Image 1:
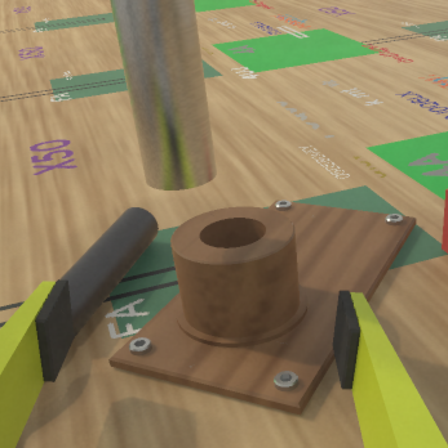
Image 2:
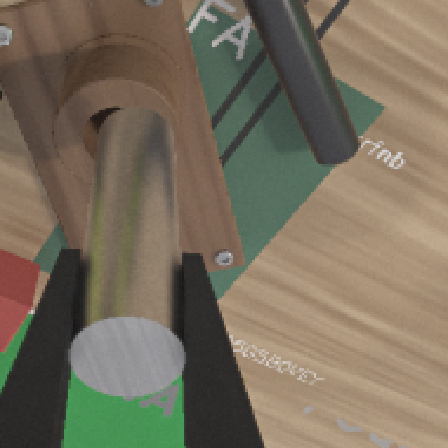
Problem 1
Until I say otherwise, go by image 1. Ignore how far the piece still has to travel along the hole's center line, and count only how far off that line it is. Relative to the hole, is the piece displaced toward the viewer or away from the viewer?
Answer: Toward the viewer
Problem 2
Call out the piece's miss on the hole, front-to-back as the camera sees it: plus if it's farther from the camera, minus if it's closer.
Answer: -2.2 mm
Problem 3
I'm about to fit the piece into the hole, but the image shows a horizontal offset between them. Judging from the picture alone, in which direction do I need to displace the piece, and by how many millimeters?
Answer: Right, 9.6 mm.
